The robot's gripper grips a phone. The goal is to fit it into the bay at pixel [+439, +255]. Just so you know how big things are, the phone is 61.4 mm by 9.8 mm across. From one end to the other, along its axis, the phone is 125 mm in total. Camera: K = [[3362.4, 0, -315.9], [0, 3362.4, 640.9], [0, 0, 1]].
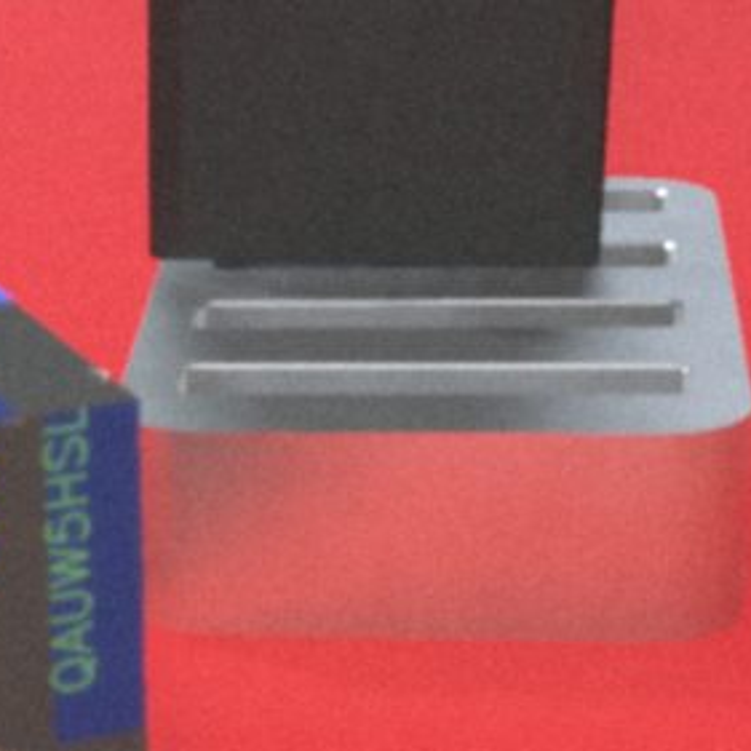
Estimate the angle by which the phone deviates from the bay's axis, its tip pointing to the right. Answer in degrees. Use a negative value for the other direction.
-1
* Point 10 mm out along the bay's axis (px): (440, 185)
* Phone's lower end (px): (371, 252)
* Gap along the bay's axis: 1.1 mm
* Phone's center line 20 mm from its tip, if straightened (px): (372, 112)

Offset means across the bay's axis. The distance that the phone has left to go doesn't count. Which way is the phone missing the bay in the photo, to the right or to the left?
It's missing it to the left.

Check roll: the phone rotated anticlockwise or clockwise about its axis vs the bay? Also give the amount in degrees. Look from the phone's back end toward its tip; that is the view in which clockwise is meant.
Clockwise, 1°
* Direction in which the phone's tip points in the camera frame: [0.07, 0.89, 0.45]
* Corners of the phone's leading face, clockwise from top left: (157, 238), (595, 245), (596, 268), (150, 259)

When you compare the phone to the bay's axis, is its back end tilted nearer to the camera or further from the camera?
Nearer

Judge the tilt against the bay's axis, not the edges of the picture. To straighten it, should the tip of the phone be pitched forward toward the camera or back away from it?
The tip should be pitched forward toward the camera.
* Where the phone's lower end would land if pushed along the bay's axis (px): (371, 260)

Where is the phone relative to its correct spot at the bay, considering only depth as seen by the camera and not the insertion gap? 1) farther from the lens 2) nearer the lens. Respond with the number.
2

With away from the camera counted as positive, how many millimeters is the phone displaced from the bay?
-2.0 mm
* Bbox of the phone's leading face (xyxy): [150, 238, 596, 268]
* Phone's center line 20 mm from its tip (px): (375, 114)
